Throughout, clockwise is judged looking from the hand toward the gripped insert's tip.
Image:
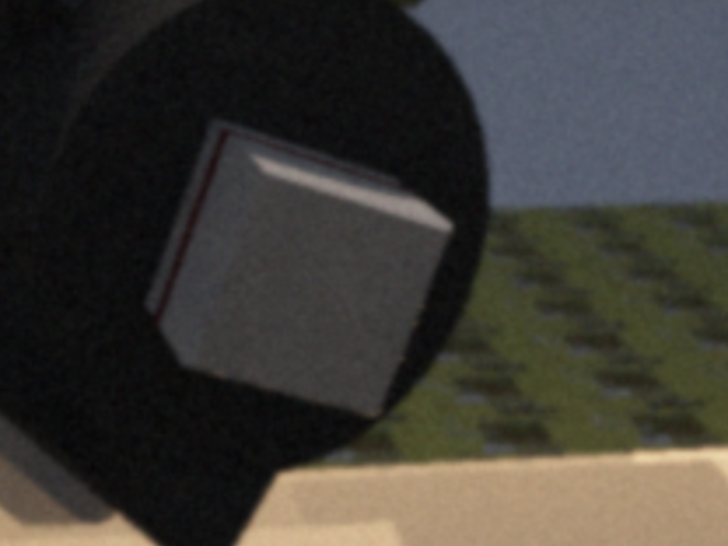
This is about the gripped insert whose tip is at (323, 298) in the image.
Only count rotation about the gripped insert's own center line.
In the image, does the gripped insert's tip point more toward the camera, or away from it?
Toward
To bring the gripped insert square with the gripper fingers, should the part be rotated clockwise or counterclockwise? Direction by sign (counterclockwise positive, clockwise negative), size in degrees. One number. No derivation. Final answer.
27
